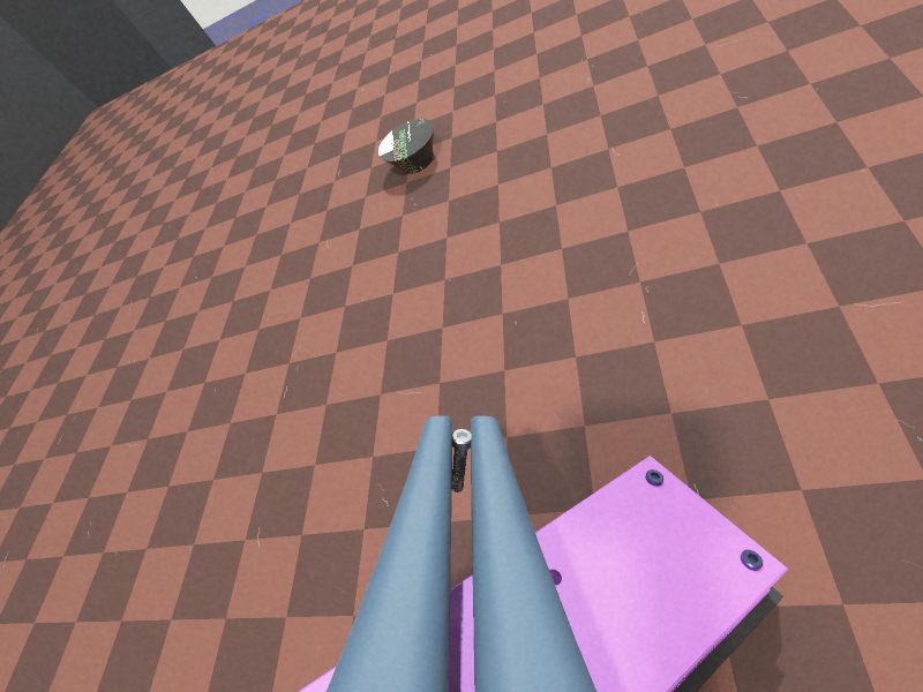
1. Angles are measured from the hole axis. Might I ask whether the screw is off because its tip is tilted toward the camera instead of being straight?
Yes

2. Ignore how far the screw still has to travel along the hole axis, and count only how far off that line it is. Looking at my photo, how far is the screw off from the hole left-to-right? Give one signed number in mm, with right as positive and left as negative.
-23.4 mm

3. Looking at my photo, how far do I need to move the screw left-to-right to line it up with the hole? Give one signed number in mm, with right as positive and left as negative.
+23.4 mm

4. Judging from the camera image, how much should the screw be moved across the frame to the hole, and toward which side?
23.4 mm toward the right

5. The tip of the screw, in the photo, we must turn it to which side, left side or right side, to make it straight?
right

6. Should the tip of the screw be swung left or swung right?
It should be swung right.

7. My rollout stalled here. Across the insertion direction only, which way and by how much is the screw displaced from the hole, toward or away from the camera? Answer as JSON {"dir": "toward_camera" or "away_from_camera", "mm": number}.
{"dir": "away_from_camera", "mm": 14.6}
